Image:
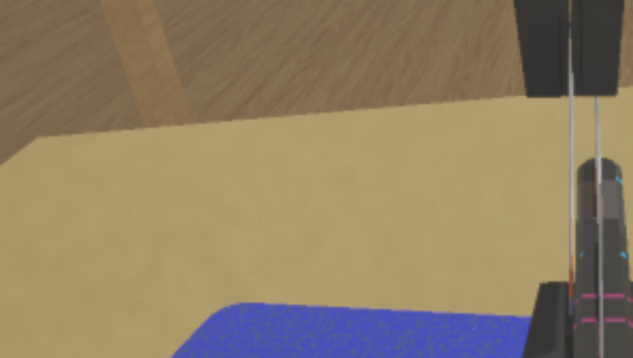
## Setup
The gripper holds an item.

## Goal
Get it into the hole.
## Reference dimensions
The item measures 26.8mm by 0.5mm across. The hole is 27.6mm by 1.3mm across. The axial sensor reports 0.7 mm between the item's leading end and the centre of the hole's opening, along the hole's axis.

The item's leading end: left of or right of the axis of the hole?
Left
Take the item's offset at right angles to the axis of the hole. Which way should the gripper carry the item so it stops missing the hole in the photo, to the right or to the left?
It should carry it to the right.
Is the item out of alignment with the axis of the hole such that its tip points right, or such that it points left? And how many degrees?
Left, 1°
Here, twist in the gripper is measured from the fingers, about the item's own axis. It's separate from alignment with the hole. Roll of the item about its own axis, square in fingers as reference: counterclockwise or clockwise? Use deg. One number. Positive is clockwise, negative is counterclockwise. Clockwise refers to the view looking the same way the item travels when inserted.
0
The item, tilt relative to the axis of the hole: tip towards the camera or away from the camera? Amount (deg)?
Towards, 2°
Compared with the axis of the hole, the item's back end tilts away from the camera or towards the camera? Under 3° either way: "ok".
ok
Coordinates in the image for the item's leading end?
(571, 276)
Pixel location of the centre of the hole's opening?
(599, 278)
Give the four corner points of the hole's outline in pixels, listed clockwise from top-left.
(595, 241), (601, 241), (603, 321), (596, 321)
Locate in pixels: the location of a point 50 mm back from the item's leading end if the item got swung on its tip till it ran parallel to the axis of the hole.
(564, 38)
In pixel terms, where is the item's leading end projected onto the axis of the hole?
(599, 276)
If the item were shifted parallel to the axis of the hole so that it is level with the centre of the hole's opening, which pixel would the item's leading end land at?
(571, 279)
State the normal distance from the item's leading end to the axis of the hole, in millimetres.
6 mm
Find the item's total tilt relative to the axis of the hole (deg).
3°
